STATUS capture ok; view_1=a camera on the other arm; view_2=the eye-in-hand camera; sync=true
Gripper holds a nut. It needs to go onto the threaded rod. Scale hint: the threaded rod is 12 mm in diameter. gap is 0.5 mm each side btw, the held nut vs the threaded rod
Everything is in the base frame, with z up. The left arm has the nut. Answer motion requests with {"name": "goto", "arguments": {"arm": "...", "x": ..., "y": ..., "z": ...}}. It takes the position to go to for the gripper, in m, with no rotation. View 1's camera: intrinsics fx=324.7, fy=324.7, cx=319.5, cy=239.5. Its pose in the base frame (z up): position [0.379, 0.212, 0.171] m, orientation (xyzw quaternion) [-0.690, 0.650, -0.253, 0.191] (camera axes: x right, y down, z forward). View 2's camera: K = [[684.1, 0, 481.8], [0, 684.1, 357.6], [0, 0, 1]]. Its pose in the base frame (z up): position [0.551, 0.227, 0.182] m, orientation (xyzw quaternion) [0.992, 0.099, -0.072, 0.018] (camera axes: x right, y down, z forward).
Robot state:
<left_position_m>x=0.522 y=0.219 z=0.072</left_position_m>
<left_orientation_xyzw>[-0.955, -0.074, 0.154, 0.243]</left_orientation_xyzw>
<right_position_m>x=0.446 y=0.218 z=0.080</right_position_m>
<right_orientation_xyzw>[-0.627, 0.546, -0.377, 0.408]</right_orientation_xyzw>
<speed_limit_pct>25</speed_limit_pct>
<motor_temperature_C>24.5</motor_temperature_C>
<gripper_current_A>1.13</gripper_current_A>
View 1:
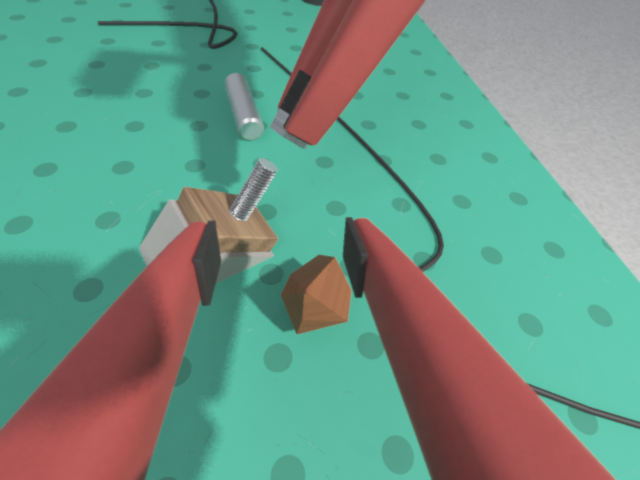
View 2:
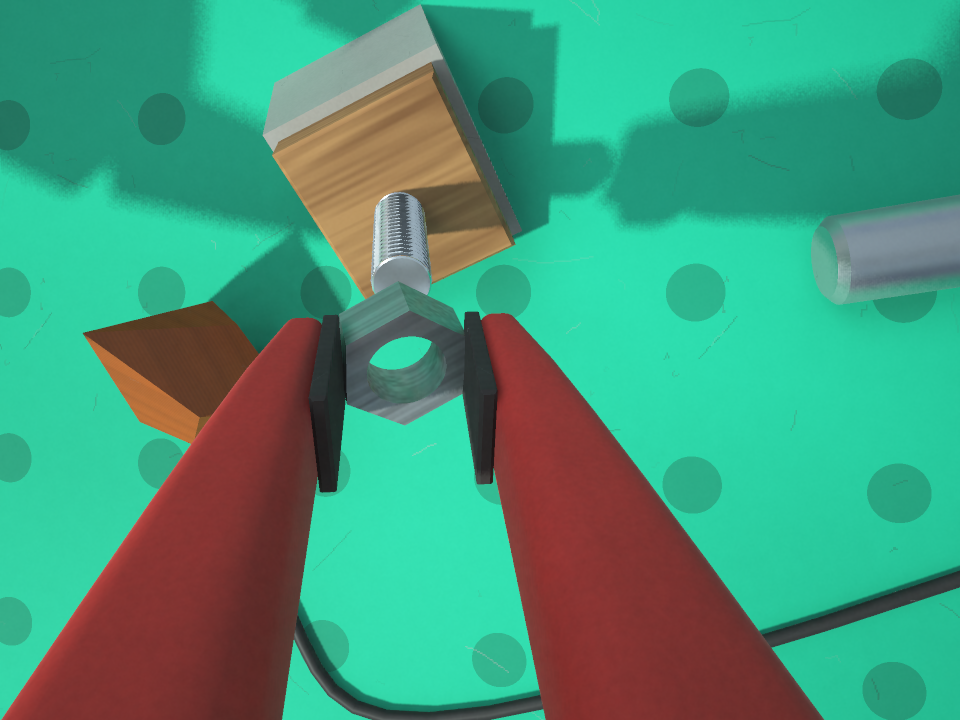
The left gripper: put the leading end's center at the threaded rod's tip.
{"name": "goto", "arguments": {"arm": "left", "x": 0.517, "y": 0.229, "z": 0.058}}
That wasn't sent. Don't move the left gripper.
{"name": "goto", "arguments": {"arm": "left", "x": 0.522, "y": 0.219, "z": 0.072}}
